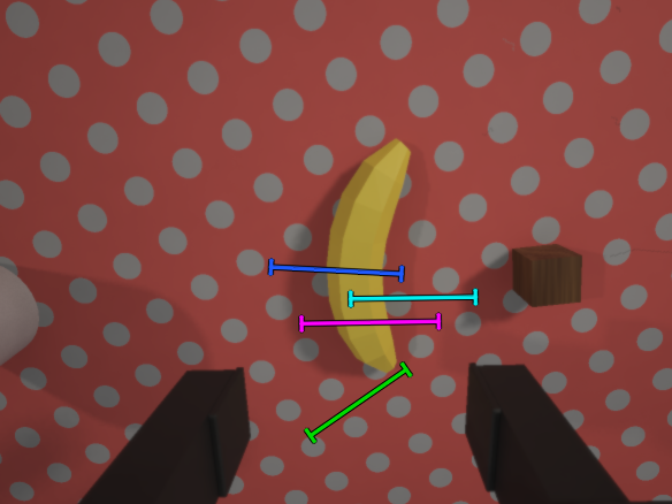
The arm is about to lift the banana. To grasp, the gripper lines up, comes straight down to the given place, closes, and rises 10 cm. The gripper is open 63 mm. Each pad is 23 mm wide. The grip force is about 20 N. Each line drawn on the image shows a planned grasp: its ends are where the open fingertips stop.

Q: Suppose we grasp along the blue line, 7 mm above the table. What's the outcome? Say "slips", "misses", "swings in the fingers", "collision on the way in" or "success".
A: success
